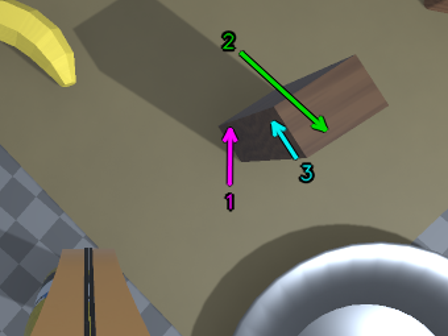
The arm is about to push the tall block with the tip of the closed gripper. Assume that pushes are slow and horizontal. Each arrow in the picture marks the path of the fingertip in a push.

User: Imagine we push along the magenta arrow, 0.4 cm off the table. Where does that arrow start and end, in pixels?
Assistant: From [229, 183] to [230, 129]

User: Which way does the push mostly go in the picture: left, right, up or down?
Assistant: up

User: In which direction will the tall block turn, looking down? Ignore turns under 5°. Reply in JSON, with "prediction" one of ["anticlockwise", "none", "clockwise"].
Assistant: {"prediction": "clockwise"}
